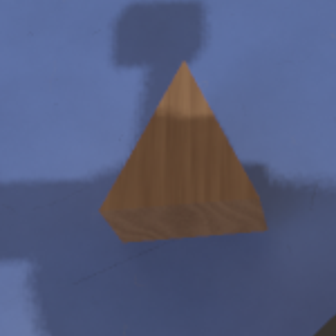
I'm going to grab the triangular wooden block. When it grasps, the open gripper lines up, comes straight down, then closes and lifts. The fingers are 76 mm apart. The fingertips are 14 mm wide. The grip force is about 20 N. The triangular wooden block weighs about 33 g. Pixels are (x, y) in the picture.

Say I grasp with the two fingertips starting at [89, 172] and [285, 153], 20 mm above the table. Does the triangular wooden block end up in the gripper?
Yes
